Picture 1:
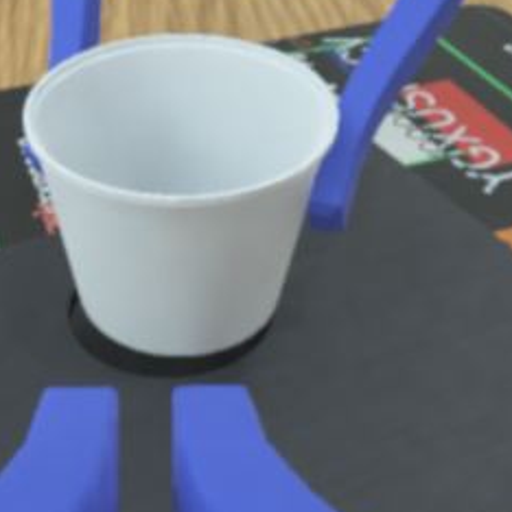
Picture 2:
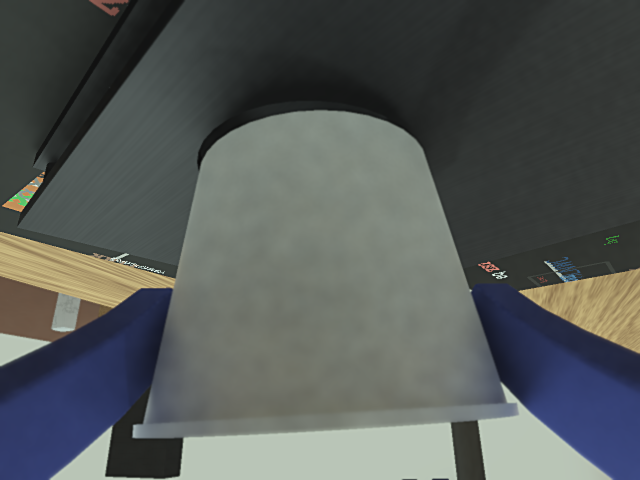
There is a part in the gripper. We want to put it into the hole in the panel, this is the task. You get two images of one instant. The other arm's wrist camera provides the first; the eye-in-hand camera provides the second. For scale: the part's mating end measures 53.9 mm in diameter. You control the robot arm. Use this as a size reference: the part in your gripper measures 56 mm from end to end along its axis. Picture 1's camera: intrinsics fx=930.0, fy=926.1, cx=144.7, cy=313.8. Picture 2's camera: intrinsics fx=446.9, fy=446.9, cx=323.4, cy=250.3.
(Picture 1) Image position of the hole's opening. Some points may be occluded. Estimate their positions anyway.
(170, 305)
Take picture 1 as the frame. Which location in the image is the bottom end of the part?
(179, 285)
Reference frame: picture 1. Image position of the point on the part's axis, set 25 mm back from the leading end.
(179, 212)
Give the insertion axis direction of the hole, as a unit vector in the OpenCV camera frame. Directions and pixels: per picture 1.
[0.05, 0.75, 0.65]
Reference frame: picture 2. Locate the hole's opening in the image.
(310, 175)
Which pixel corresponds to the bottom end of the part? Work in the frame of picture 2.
(314, 180)
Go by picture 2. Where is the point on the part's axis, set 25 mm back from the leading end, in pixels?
(319, 278)
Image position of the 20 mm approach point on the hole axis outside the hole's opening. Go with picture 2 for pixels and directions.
(310, 247)
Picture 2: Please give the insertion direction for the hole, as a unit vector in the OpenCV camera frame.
[-0.01, -0.93, 0.37]
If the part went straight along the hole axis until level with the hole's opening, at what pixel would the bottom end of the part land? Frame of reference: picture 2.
(314, 166)
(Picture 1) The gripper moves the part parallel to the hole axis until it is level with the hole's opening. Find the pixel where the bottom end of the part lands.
(179, 296)
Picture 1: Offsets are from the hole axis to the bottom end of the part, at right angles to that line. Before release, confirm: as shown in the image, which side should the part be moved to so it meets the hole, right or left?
Left
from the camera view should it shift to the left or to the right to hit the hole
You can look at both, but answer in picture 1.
to the left
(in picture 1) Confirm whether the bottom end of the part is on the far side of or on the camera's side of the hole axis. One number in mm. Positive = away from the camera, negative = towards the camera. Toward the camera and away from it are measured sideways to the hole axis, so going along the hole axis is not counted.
3.5
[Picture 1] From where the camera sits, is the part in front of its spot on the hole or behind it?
behind
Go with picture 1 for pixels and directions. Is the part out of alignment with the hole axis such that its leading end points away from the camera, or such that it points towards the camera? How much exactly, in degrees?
2 degrees away
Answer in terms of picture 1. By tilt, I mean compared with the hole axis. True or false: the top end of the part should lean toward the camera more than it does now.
False
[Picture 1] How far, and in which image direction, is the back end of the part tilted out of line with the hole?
2° to the right
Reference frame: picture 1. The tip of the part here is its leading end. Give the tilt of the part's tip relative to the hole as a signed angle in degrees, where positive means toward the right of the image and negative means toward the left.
-2°
